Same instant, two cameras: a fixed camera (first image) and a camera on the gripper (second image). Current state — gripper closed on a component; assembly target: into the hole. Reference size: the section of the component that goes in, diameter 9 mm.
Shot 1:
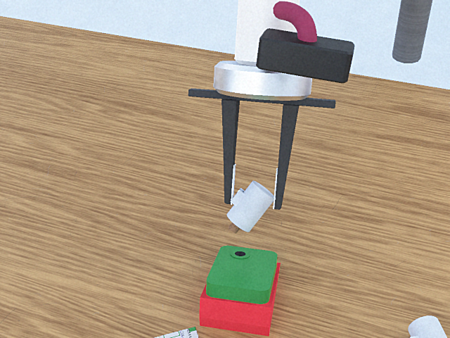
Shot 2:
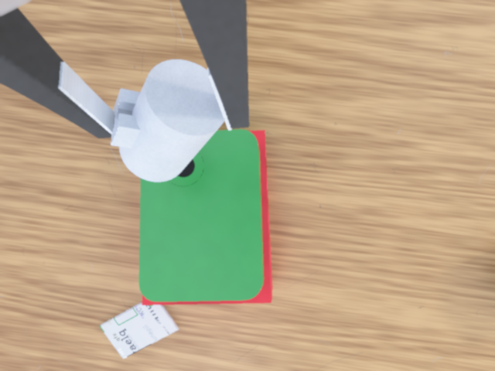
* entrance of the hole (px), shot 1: [240, 253]
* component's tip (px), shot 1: [232, 230]
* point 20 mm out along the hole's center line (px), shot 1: [241, 233]
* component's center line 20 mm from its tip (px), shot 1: [246, 212]
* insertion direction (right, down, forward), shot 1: [-0.05, 0.95, 0.32]
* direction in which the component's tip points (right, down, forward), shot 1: [-0.60, 0.78, 0.17]
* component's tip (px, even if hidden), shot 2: [148, 159]
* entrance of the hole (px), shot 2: [183, 166]
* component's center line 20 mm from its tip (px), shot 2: [163, 136]
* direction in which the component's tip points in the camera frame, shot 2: [-0.45, 0.34, 0.82]
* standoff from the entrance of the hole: 22.7 mm
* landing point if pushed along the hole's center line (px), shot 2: [165, 170]
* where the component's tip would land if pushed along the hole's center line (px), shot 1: [231, 253]

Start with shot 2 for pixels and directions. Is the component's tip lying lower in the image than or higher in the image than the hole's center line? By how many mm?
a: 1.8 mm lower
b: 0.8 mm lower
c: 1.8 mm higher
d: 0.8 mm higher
a

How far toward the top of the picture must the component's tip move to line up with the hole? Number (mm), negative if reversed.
1.8

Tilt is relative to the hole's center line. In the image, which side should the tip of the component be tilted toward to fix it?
Right

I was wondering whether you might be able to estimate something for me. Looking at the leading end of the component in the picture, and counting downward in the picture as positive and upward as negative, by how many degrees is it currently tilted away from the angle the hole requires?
+12°

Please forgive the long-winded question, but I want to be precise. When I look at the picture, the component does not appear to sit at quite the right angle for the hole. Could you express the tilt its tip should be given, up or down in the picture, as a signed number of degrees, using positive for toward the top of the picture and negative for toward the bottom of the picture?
+12°

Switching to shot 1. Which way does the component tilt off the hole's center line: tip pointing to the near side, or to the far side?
near side

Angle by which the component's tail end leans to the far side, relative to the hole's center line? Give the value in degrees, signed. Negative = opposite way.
8

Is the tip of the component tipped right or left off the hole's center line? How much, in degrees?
34 degrees left

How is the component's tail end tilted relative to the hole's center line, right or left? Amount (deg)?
34 degrees right
